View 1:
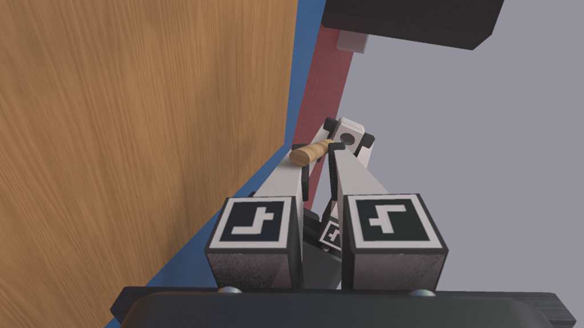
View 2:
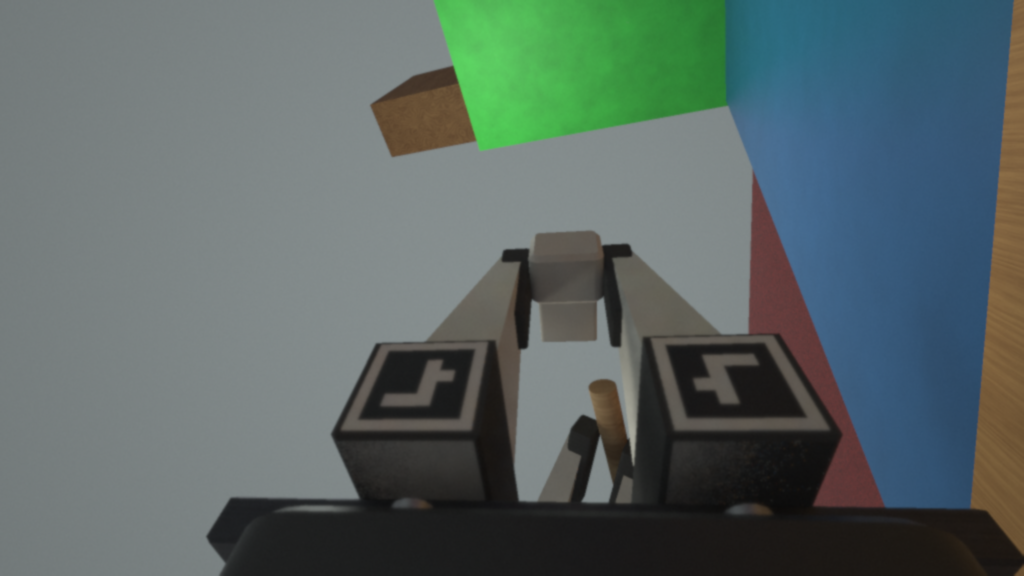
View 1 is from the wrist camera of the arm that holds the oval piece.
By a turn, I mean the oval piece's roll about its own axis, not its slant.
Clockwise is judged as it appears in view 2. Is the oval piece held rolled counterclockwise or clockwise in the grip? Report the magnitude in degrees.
20° counterclockwise
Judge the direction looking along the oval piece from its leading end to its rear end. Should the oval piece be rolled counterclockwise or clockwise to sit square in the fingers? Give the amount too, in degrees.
20° clockwise
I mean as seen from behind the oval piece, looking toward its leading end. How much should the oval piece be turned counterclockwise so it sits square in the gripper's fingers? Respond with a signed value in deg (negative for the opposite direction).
+20
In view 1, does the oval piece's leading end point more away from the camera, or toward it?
Away
